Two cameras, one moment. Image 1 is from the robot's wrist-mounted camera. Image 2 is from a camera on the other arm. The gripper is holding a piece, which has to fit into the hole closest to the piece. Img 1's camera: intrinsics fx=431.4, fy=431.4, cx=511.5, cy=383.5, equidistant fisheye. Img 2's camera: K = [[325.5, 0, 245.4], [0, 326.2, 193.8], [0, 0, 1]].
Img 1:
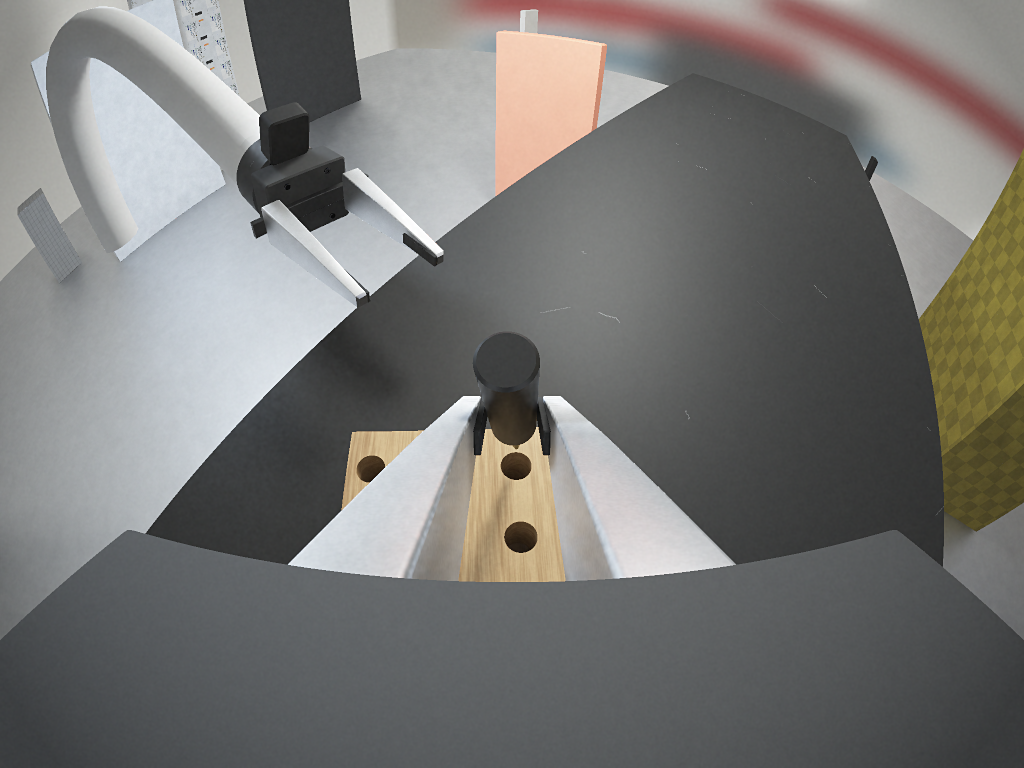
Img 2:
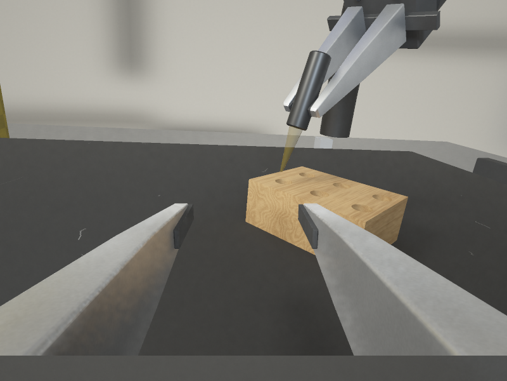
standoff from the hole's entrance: 9.5 mm
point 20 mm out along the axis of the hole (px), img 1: [517, 446]
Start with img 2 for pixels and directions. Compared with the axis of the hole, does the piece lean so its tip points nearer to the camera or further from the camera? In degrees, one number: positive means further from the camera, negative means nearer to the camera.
-9
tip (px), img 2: [281, 171]
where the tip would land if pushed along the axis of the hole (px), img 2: [279, 182]
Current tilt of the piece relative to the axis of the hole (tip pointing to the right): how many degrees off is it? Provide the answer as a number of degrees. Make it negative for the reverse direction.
-12
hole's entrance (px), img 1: [516, 465]
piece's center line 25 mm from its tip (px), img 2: [291, 142]
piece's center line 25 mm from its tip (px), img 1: [514, 432]
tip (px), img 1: [516, 446]
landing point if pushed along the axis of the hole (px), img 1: [515, 456]
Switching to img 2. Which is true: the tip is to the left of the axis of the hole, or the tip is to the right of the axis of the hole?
left
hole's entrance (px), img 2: [283, 181]
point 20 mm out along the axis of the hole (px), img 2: [286, 158]
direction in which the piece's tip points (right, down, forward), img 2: [-0.30, 0.93, 0.21]
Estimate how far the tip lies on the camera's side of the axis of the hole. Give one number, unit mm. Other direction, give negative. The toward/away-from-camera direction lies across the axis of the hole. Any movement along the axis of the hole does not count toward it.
4.1
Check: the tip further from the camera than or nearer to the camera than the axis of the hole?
nearer
